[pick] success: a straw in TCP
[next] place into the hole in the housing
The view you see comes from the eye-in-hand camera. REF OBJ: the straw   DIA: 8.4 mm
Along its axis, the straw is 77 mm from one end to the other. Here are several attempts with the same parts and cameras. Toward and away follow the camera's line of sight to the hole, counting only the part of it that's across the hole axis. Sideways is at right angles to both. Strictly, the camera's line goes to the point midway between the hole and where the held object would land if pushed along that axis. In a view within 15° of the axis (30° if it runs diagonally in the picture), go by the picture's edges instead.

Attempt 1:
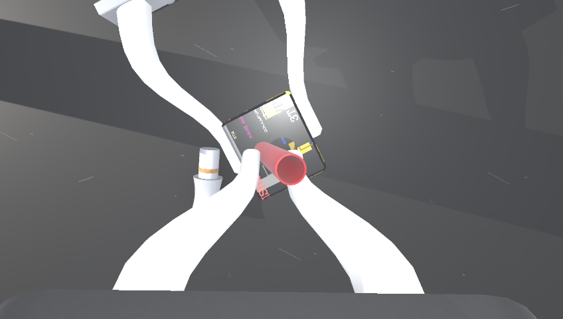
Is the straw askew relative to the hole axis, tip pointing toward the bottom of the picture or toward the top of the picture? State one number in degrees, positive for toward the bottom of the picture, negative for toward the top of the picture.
4
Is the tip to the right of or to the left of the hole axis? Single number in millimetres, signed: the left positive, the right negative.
9.0
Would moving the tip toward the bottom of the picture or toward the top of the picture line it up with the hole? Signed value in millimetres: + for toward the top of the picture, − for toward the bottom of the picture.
-1.0
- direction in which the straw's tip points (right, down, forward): [-0.14, -0.08, 0.99]

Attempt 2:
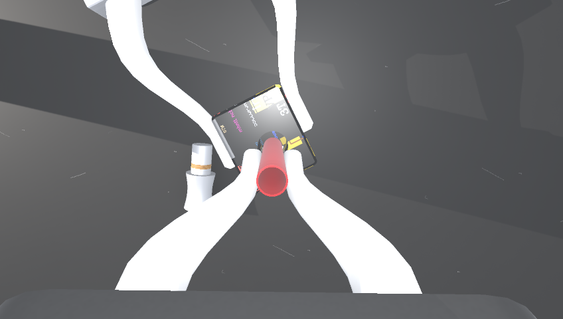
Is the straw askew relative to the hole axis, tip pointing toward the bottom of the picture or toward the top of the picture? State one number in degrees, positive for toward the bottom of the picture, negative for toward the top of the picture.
0
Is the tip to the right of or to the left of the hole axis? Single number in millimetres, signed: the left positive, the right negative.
0.0
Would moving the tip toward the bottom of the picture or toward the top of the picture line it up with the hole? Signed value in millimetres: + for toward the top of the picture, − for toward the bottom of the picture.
0.0
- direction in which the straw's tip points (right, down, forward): [-0.02, -0.15, 0.99]

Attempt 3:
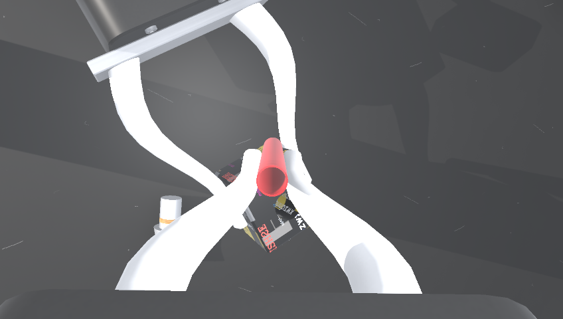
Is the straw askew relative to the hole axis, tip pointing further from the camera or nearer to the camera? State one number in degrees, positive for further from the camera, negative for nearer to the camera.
20
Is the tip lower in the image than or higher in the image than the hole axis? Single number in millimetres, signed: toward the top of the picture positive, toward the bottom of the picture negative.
23.5
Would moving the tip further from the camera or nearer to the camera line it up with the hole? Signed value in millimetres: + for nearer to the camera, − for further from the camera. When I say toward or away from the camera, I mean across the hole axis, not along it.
-22.9
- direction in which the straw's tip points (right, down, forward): [-0.02, -0.15, 0.99]

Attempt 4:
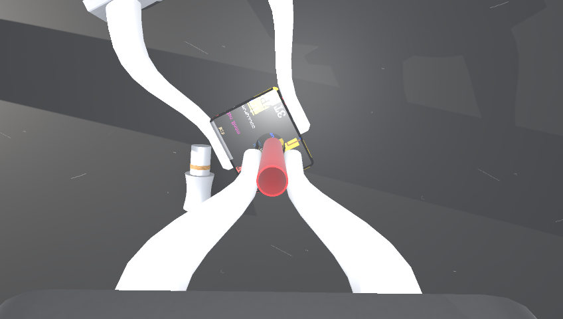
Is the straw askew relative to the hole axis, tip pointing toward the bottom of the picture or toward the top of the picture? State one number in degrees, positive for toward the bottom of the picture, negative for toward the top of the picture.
0
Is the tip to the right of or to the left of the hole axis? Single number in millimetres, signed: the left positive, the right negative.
-1.1
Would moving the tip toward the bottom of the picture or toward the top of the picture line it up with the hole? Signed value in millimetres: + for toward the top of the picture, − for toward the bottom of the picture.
-1.1
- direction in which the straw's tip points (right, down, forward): [-0.02, -0.15, 0.99]

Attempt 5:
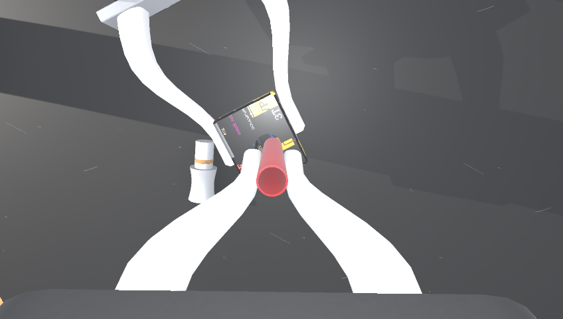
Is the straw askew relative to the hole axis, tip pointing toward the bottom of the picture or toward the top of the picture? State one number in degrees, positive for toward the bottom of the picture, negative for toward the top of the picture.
2
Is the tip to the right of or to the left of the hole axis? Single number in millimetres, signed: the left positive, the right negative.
-2.5
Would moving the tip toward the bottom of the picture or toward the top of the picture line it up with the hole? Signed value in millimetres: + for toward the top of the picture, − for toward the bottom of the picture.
-3.8
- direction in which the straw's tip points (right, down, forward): [-0.02, -0.15, 0.99]

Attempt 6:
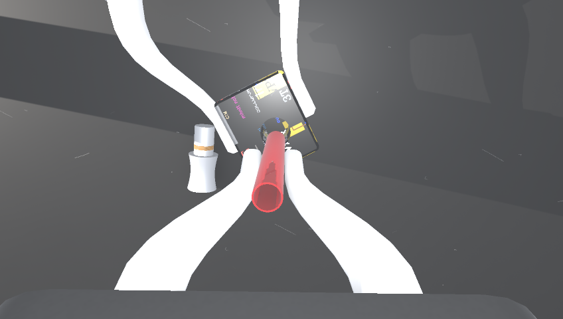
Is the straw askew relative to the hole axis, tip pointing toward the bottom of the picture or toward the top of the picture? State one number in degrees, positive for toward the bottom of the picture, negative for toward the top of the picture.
-1
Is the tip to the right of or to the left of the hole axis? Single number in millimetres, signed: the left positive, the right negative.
-0.2
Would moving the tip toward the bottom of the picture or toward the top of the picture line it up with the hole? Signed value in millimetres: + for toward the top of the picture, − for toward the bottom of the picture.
2.9
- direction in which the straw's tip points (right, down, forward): [0.02, -0.24, 0.97]

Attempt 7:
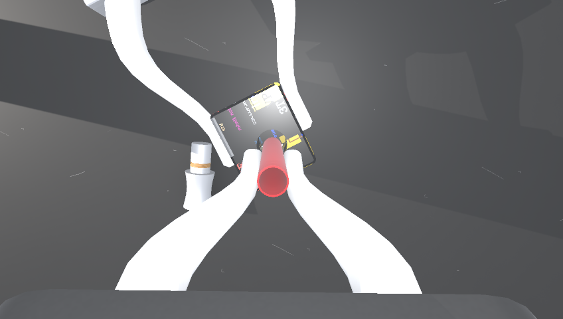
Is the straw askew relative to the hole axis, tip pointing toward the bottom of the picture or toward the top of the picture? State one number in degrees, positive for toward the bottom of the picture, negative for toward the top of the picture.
0
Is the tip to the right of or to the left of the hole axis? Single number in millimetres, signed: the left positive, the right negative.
-0.2
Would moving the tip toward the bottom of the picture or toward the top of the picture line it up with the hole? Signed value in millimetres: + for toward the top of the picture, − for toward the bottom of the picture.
0.7
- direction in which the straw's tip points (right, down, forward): [-0.02, -0.15, 0.99]

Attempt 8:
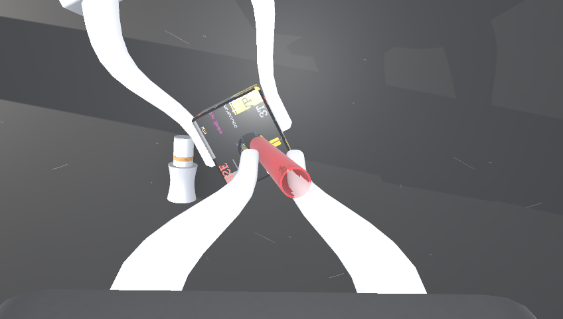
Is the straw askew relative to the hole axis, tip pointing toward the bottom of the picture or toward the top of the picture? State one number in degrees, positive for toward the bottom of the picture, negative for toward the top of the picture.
3
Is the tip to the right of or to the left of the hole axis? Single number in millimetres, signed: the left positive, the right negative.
-3.0
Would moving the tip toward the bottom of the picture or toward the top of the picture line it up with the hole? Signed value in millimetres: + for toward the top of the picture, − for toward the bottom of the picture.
-1.9
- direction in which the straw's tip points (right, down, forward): [-0.18, -0.16, 0.97]
